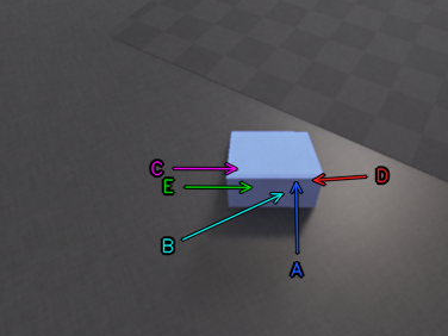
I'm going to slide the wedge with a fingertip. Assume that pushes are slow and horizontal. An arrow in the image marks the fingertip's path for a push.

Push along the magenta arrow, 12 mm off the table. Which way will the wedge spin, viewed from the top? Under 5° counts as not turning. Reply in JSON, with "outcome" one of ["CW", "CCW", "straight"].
{"outcome": "straight"}
